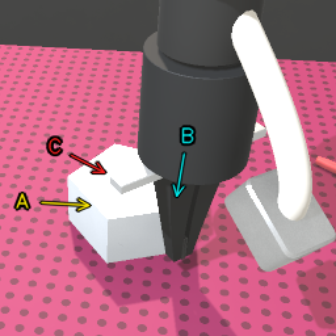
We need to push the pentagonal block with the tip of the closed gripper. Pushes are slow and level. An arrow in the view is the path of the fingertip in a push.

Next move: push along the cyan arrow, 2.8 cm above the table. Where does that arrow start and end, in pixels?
From [184, 153] to [176, 196]

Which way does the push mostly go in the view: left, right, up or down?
down

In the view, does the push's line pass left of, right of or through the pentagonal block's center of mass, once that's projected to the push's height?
Right of it

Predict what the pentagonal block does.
It slides, and turns clockwise by about 35° (seen from above).
